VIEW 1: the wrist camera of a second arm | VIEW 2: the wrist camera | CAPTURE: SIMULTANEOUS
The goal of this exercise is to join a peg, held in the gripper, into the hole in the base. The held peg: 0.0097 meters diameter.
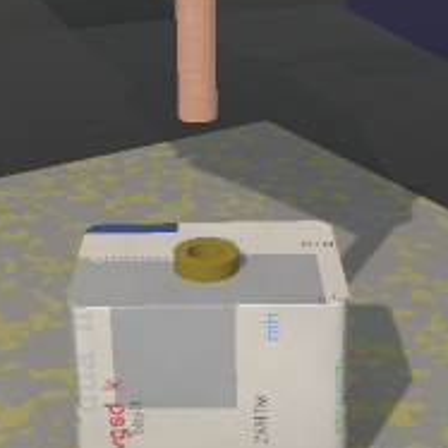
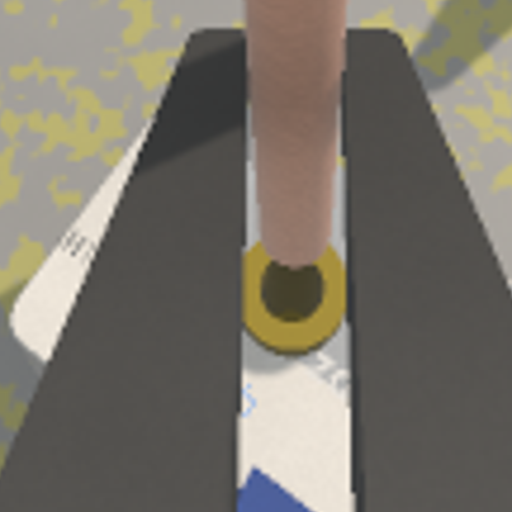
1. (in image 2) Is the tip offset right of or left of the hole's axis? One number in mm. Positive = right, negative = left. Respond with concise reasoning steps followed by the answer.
Tip at (295, 228), hole at (292, 287)
Gap along the axis ≈ 37.3 mm
Pushed straight in, it lands at (291, 303)
Its miss has a component of 0.1 px left
Scale that way ≈ 6.4 px/mm
Offset = 0.1 / 6.4 = 0.0 mm
So: 0.0
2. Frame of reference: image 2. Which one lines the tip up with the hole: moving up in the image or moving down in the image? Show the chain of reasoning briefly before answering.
Tip at (295, 228), hole at (292, 287)
Gap along the axis ≈ 37.3 mm
Pushed straight in, it lands at (291, 303)
Its miss has a component of 16.2 px down in the image
Scale that way ≈ 6.9 px/mm
Offset = 16.2 / 6.9 = 2.3 mm
So: up
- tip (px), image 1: (197, 116)
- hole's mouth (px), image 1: (206, 251)
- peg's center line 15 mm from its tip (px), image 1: (196, 60)
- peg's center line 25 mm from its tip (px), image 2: (295, 163)
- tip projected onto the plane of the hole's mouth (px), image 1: (201, 247)
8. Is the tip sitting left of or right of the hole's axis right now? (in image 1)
left
